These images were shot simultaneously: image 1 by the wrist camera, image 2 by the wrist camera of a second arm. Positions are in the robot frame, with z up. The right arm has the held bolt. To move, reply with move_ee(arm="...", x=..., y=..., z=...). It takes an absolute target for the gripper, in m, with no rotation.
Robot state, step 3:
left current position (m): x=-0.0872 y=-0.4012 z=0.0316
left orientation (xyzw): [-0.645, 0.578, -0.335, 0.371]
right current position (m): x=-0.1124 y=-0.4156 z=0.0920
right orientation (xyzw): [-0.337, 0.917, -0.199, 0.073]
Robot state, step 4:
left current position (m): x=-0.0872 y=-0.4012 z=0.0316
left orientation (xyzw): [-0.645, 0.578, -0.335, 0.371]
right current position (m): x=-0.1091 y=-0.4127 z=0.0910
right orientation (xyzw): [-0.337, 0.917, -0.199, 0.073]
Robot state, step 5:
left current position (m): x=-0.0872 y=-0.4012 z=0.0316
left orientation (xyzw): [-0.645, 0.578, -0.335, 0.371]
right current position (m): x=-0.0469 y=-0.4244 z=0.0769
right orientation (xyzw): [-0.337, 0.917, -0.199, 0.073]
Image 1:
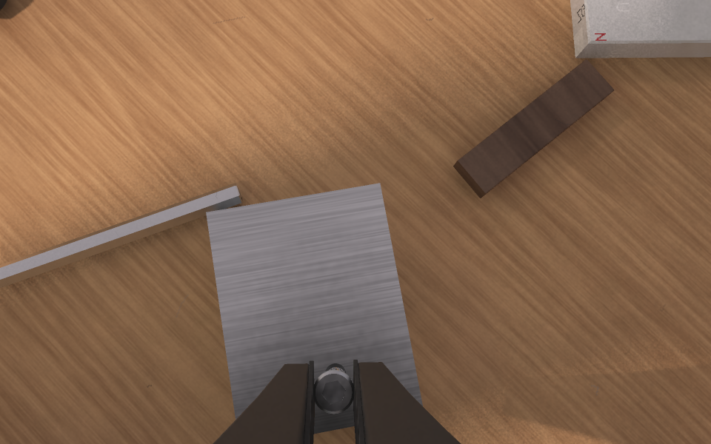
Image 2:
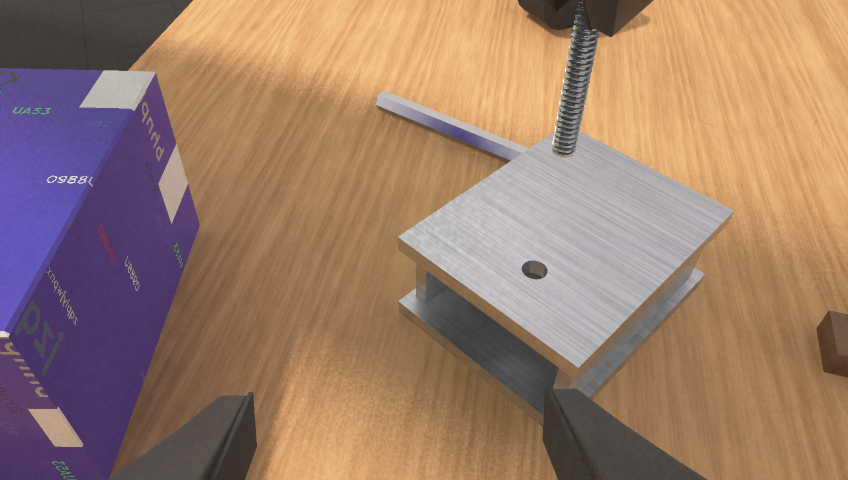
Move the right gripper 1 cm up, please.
move_ee(arm="right", x=-0.0469, y=-0.4244, z=0.0869)
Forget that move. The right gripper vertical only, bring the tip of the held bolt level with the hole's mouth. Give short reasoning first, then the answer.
Now at x=-0.0469 y=-0.4244 z=0.0769
Move by x=0.0000 y=0.0000 z=-0.0280
x: -0.0469 + 0.0000 = -0.0469
y: -0.4244 + 0.0000 = -0.4244
z: 0.0769 - 0.0280 = 0.0489
Final answer: move_ee(arm="right", x=-0.0469, y=-0.4244, z=0.0489)
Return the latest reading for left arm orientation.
[-0.645, 0.578, -0.335, 0.371]
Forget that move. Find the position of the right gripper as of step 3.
x=-0.1124 y=-0.4156 z=0.0920
